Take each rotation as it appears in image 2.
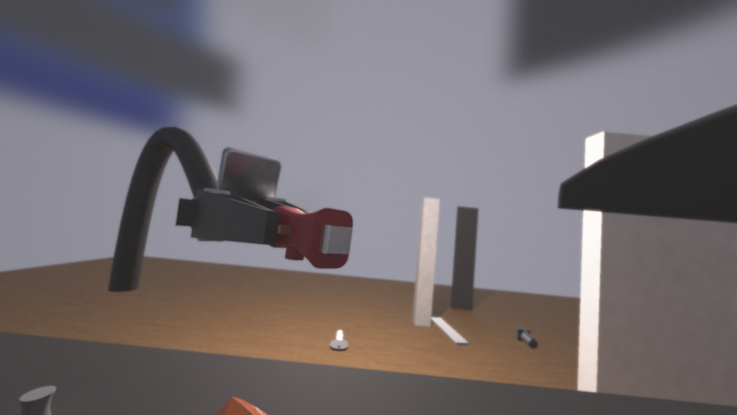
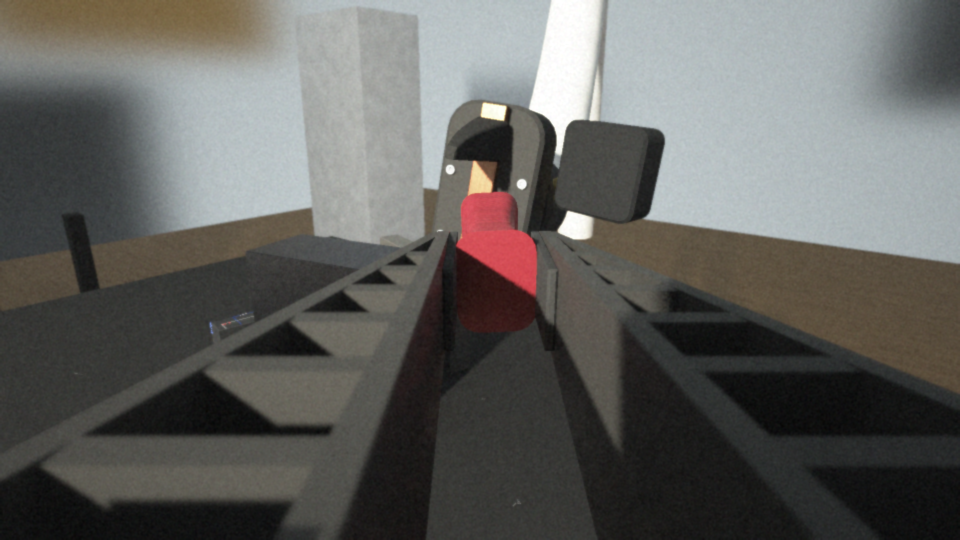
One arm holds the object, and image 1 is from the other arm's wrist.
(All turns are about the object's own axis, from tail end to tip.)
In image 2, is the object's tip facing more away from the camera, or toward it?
Away

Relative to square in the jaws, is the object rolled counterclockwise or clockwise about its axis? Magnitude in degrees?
2 degrees counterclockwise
